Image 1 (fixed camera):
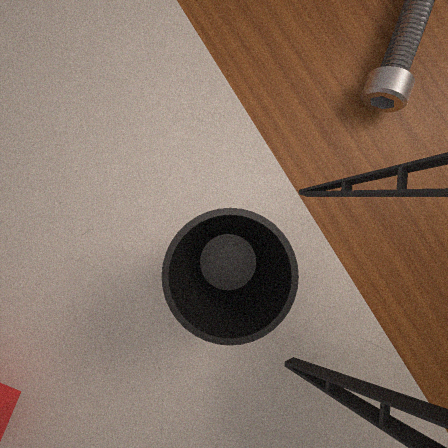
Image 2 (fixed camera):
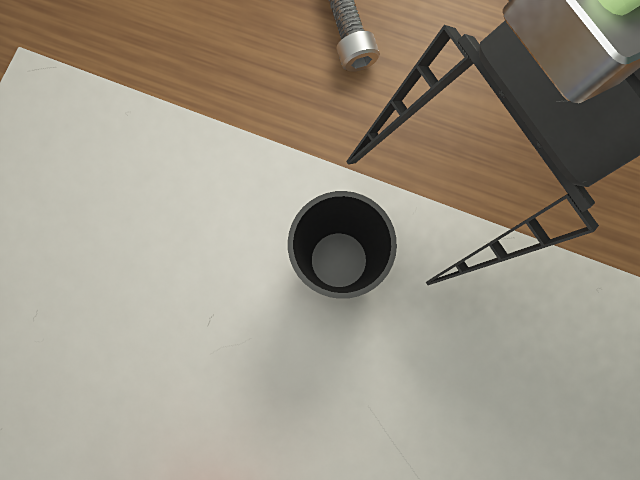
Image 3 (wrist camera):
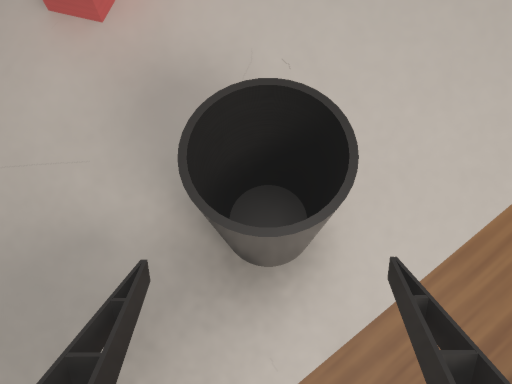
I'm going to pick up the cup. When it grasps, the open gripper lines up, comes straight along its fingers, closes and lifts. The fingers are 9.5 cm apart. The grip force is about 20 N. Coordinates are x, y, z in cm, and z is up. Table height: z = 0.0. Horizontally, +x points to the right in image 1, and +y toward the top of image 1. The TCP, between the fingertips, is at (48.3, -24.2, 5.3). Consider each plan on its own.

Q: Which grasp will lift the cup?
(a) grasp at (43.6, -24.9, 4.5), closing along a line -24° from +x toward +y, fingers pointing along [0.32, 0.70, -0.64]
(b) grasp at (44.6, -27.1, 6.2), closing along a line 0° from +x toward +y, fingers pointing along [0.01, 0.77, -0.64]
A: (a)
